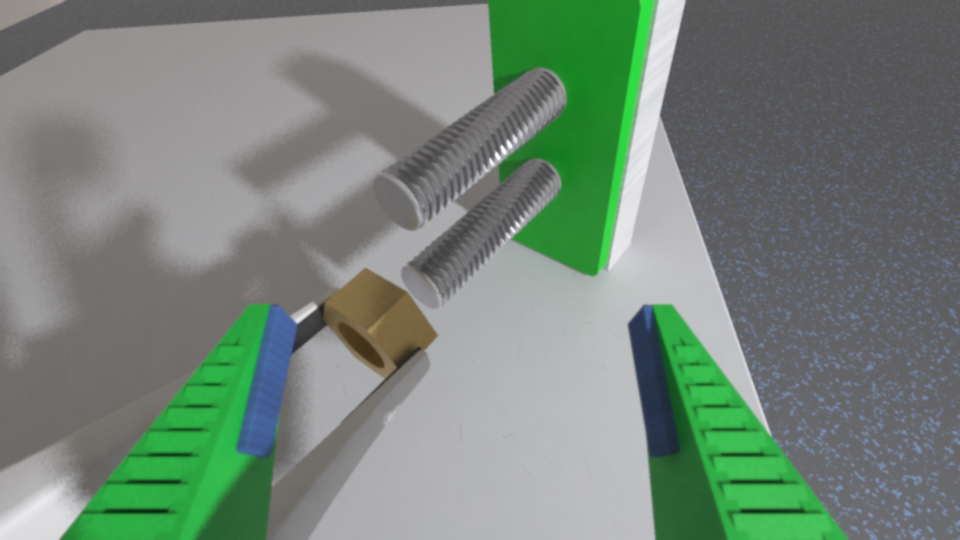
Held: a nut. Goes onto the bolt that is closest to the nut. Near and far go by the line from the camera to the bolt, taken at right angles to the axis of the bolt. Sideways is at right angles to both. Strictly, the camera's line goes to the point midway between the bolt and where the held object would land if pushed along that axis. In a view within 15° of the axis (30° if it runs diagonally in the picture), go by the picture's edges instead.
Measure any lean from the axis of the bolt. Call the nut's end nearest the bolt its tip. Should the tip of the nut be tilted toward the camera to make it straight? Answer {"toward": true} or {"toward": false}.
{"toward": true}
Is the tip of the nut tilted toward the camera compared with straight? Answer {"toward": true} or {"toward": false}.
{"toward": false}
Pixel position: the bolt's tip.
[419, 289]
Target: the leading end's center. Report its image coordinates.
[396, 309]
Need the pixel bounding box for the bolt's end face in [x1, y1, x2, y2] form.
[401, 268, 438, 308]
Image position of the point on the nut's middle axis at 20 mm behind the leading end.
[361, 344]
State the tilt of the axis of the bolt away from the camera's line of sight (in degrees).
68°
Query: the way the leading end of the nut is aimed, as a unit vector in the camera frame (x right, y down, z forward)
[0.59, -0.63, 0.51]
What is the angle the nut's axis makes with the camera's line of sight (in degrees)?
70°
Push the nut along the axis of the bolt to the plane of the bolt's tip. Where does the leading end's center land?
[419, 289]
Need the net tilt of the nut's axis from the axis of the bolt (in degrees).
3°
